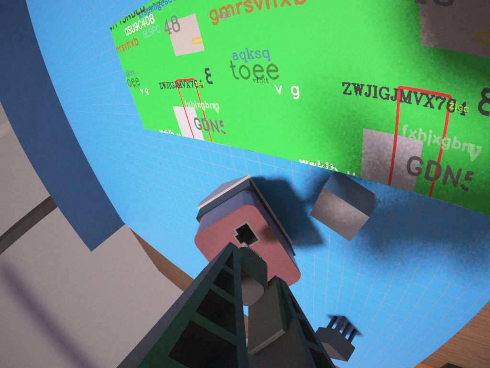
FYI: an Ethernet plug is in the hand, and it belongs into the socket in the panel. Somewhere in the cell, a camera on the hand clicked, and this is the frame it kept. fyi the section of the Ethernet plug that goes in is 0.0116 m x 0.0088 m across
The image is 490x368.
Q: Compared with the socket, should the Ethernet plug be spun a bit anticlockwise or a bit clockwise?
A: clockwise
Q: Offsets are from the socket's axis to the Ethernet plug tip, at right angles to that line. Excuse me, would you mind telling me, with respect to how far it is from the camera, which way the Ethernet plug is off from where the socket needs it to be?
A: Too far from the camera
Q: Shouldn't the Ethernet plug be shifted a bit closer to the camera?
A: Yes
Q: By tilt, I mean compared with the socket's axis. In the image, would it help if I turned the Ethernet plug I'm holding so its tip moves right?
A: No
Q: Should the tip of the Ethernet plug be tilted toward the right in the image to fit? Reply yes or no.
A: no
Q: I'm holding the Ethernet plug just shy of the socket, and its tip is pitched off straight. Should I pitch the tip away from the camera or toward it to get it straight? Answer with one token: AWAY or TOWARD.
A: TOWARD
